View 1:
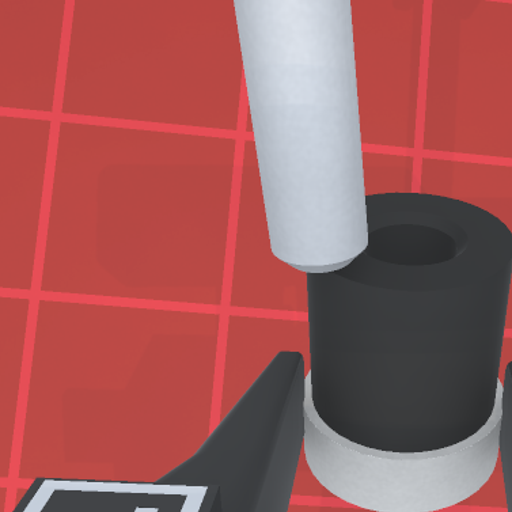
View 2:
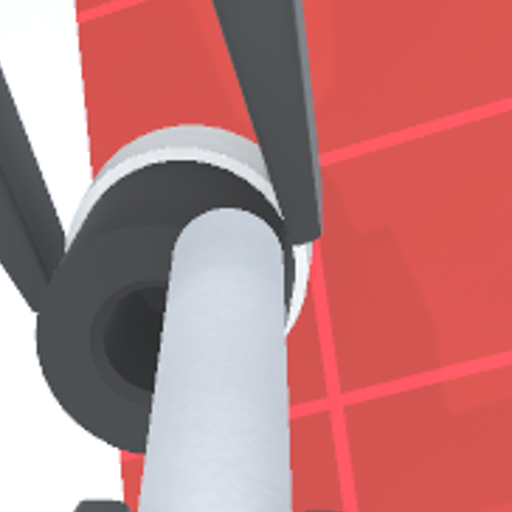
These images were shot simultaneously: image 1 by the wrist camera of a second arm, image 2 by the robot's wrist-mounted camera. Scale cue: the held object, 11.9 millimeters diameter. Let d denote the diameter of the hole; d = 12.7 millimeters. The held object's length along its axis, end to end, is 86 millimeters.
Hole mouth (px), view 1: (410, 236)
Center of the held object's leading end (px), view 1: (321, 257)
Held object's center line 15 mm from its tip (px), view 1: (308, 138)
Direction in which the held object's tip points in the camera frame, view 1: [0.03, 0.81, 0.59]
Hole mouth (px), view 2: (157, 345)
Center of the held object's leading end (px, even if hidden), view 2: (228, 256)
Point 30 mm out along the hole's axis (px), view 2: (114, 459)
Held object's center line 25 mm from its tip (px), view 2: (223, 342)
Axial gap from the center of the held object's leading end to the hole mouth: 0.7 mm
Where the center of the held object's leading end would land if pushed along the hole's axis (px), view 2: (228, 254)
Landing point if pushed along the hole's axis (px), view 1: (321, 262)
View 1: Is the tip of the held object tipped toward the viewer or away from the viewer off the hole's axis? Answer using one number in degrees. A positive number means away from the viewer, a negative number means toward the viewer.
-2
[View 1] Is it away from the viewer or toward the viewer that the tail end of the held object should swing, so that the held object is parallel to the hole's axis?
Toward
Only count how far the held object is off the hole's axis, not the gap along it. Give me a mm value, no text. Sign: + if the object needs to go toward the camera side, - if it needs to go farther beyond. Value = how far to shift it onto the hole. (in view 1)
-7.4
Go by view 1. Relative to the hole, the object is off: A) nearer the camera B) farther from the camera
A
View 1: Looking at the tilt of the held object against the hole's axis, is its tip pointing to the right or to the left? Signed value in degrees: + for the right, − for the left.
+4
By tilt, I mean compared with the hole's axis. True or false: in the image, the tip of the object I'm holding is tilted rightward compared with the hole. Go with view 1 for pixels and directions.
True
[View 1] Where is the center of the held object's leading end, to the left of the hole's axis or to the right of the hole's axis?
Left
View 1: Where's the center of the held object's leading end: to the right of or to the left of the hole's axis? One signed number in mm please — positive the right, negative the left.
-11.3
